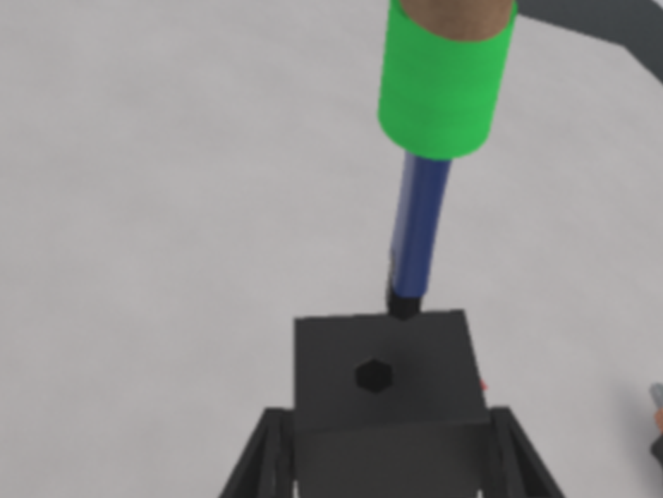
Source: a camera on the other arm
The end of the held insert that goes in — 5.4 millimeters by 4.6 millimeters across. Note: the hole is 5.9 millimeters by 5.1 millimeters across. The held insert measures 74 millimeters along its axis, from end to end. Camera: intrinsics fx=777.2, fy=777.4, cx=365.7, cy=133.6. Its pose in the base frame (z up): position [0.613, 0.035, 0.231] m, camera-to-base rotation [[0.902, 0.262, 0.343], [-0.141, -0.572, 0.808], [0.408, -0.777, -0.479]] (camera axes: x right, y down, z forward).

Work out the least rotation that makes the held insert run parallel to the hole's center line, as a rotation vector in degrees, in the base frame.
[-4, -3, -2]

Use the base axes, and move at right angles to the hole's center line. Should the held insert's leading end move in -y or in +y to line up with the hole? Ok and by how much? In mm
7 mm -y

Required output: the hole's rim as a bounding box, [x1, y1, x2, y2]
[355, 358, 394, 392]

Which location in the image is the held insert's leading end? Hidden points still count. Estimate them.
(401, 307)

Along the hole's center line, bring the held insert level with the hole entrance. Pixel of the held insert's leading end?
(400, 333)

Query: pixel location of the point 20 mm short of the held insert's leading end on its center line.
(419, 204)

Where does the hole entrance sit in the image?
(374, 375)

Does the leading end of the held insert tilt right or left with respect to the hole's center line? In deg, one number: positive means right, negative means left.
-4

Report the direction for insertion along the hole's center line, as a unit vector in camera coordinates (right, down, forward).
[-0.01, 0.82, 0.58]

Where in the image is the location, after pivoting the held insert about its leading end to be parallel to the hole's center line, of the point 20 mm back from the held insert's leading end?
(407, 195)

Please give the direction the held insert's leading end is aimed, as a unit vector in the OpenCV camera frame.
[-0.08, 0.77, 0.64]

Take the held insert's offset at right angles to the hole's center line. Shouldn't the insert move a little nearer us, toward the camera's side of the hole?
Yes

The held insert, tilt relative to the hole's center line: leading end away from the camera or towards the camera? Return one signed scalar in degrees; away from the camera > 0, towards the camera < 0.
+4

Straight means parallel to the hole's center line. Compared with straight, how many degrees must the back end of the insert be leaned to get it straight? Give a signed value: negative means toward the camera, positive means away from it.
+4°
